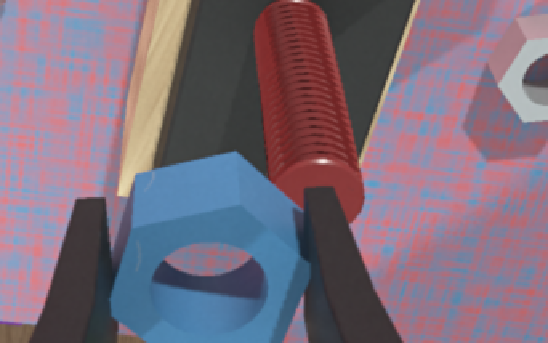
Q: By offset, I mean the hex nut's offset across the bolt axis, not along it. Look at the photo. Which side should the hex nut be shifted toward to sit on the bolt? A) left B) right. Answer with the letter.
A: B
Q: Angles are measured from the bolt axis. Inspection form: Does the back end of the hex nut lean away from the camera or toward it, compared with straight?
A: The back end leans 2° toward the camera.
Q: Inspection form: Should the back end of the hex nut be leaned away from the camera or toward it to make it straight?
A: The back end should be leaned 2° away from the camera.
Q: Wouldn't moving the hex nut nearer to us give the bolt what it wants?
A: No
